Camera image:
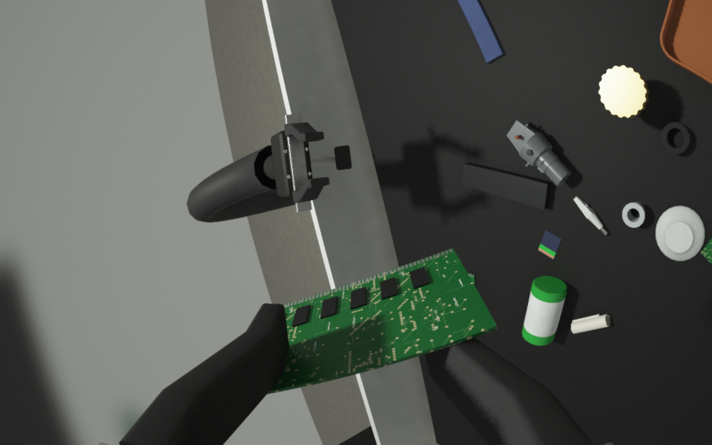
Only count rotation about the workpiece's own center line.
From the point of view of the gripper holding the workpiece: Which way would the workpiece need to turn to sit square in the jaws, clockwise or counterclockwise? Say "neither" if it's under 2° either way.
Clockwise
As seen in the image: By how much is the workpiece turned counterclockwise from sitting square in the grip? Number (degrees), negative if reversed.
+21
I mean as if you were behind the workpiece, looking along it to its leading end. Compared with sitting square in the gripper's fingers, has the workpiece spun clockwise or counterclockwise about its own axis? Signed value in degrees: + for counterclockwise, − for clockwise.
+21
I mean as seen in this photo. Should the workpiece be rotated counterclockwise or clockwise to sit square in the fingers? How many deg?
Clockwise, 21°
